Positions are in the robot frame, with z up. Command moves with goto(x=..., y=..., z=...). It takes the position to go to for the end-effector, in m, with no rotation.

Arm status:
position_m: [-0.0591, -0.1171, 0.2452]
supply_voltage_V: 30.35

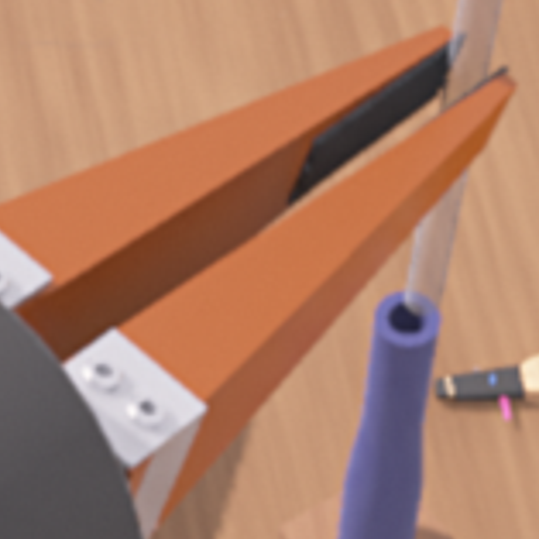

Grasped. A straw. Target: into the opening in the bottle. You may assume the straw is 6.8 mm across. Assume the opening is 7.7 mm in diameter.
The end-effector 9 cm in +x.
goto(x=0.0309, y=-0.1171, z=0.2452)
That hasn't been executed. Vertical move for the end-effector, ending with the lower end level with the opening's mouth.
goto(x=-0.0591, y=-0.1171, z=0.2365)
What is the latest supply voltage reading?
30.35 V
